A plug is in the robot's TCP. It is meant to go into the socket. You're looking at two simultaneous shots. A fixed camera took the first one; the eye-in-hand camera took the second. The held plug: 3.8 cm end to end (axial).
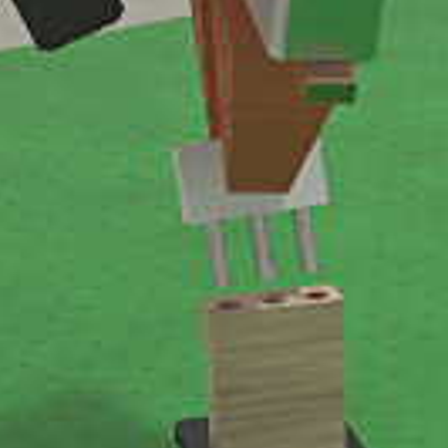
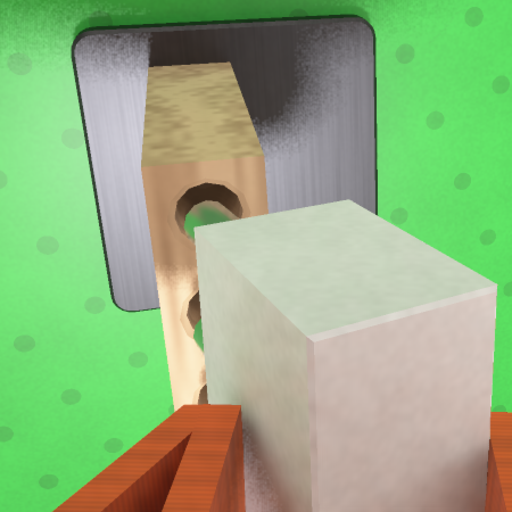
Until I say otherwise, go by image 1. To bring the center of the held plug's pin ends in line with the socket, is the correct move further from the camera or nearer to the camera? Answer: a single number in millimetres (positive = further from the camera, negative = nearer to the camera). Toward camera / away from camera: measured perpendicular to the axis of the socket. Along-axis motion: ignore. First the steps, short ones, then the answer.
Image 1: leading end at (266, 279), socket at (272, 298)
Image 2: leading end at (215, 331), socket at (219, 314)
Let g be the gap along the axis, d the offset away from image 1's camera, and s the offset to the right in image 1
s ≈ -1.3 mm
In image 1 it looks 5.2 mm out along the axis: 0.93 g + 0.36 d = 5.2
In image 2 it looks -0.6 mm across the axis (right is positive): 0.96 d - 0.26 s = -0.6
Solving: g = 6.0 mm, d = -1.0 mm
So: 1.0
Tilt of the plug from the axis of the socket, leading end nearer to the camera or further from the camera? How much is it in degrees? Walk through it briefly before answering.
If it were straight, the plug would be seen about 69° from end-on
It's seen about 84° from end-on
Its tail end leans 84 - 69 = 15° further from the camera, so its leading end points nearer to the camera
So: nearer, 15°
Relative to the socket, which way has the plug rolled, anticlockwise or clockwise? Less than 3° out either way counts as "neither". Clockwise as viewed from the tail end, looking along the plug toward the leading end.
neither
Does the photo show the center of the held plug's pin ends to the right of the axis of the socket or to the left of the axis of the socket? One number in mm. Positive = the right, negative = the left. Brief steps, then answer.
Leading end at (266, 279), socket at (272, 298)
Gap along the axis ≈ 5.9 mm
Pushed straight in, it lands at (267, 300)
Its miss has a component of 4.8 px to the left
Scale that way ≈ 3.72 px/mm
Offset = 4.8 / 3.72 = 1.3 mm
So: -1.3
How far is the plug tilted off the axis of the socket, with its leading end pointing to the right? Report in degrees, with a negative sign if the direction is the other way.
7
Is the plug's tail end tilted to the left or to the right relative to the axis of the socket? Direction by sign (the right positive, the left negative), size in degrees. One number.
-7
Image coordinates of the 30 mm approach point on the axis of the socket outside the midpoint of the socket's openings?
(268, 190)
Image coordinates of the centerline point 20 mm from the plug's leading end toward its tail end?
(254, 203)
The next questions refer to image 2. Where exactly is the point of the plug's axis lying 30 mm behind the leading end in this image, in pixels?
(352, 499)
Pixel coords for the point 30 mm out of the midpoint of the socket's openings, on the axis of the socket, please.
(245, 508)
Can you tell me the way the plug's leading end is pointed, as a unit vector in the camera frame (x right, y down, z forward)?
[-0.52, -0.27, 0.81]
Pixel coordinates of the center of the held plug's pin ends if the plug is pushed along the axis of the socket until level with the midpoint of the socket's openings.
(212, 303)
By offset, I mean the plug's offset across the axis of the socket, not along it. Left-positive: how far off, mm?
0.6 mm
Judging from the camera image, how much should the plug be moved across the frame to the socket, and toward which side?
0.6 mm toward the right
